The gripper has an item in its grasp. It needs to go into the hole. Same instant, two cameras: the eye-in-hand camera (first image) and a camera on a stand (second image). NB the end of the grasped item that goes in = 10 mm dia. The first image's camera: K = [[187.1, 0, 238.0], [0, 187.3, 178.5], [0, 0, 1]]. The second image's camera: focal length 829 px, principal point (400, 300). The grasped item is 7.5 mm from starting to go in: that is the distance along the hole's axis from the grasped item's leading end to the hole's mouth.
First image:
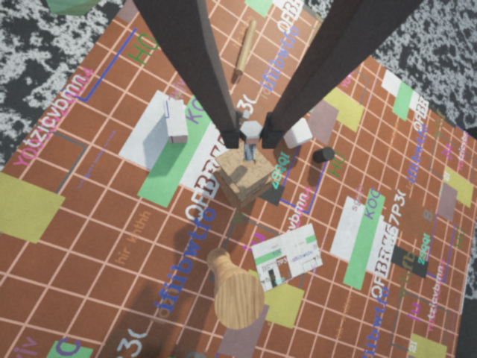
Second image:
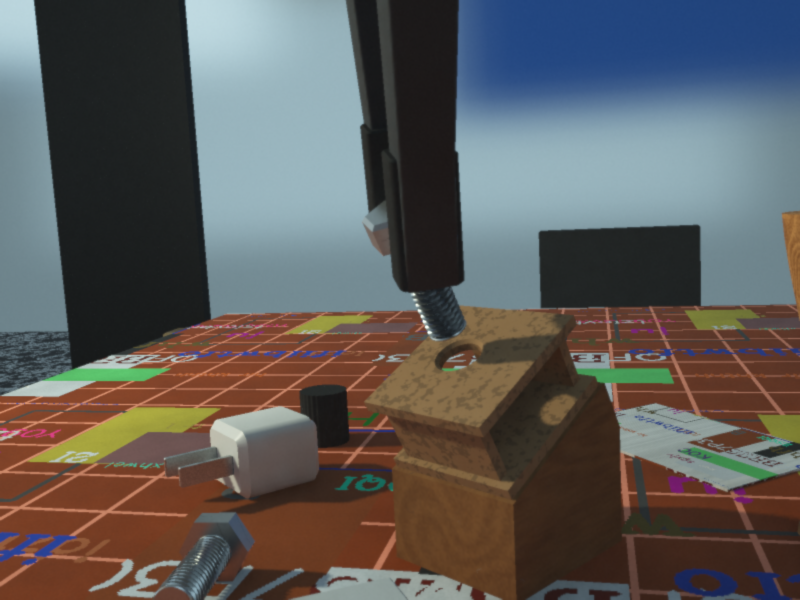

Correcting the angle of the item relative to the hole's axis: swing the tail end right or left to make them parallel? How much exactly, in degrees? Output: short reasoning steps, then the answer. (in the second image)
Tip at (448, 330)
10 mm back along its center line: (433, 297)
If it were straight, that would be at (433, 297)
The difference has a component of 0.4 px right
At about 4.16 px/mm, that's 0.4 / 4.16 = 0.1 mm
Its tail end leans asin(0.1 / 10) = 1° that way, so its tip points left
So: left, 1°
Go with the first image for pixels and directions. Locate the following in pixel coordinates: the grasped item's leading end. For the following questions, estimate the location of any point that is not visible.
(249, 157)
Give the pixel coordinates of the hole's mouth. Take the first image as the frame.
(248, 162)
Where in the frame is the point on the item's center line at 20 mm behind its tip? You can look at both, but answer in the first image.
(250, 142)
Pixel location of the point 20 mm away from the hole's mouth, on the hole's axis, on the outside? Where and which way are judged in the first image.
(249, 148)
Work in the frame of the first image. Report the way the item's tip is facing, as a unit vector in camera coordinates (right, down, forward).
[0.00, 0.47, 0.88]
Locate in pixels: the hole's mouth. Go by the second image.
(458, 354)
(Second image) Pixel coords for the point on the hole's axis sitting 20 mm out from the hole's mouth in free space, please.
(429, 288)
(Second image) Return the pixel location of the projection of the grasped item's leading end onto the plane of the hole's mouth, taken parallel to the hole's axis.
(458, 354)
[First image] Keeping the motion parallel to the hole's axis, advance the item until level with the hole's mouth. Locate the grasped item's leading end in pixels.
(248, 162)
